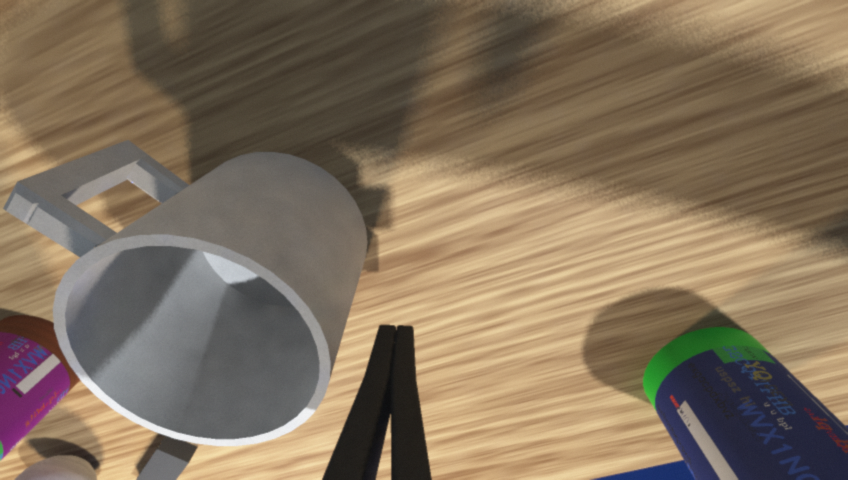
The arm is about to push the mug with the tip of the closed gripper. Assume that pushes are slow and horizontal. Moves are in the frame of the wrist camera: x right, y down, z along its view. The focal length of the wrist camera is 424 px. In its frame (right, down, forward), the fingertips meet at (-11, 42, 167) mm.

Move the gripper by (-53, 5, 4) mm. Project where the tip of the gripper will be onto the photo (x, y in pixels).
(265, 355)

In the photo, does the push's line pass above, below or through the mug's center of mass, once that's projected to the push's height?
Below it

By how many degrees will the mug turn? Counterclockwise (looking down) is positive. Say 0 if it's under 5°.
-24

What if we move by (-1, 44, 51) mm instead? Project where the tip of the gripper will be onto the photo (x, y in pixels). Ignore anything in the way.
(400, 406)

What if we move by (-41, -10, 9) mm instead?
(300, 316)

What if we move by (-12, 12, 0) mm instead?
(365, 376)

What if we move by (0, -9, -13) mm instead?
(393, 331)
